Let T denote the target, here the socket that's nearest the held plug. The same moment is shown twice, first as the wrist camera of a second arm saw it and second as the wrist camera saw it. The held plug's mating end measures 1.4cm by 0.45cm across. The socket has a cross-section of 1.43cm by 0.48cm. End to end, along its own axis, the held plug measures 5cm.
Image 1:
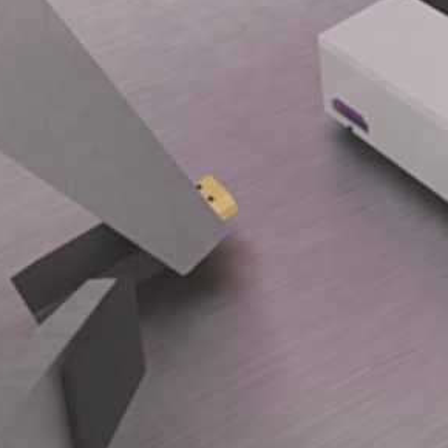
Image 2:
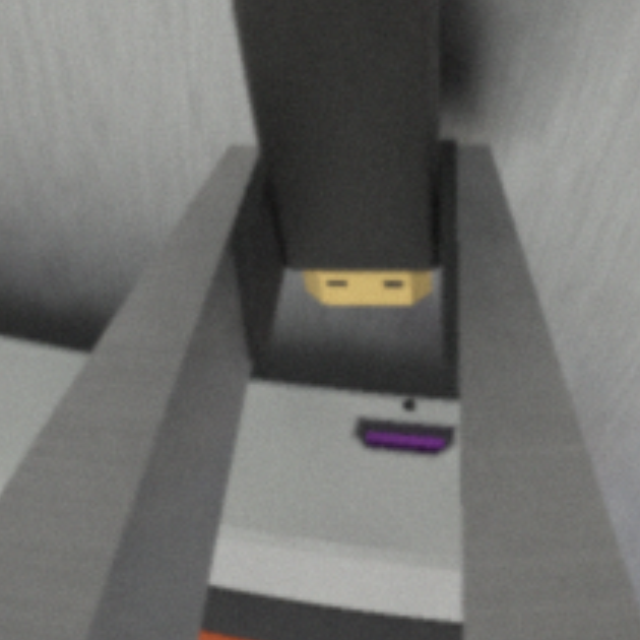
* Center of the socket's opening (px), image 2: (403, 437)
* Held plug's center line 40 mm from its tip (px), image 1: (69, 282)
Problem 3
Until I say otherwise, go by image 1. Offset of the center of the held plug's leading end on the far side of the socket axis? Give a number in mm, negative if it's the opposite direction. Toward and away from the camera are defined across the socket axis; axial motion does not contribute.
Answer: 0.9
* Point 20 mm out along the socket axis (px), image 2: (383, 374)
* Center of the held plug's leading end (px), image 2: (368, 289)
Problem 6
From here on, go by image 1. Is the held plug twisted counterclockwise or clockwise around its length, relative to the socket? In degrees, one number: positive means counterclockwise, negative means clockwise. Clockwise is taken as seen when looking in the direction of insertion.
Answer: 8
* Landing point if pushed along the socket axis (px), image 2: (412, 437)
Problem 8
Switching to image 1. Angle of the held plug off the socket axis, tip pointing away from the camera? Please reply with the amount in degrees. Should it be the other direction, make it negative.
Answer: -5
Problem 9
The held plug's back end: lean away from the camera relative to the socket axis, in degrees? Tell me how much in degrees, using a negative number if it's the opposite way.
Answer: 5
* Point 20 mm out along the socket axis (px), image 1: (292, 150)
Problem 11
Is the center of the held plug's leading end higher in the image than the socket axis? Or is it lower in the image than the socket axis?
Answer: Higher
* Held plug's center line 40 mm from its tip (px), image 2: (339, 17)
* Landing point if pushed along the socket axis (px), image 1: (346, 112)
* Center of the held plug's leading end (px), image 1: (222, 190)
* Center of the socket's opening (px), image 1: (350, 114)
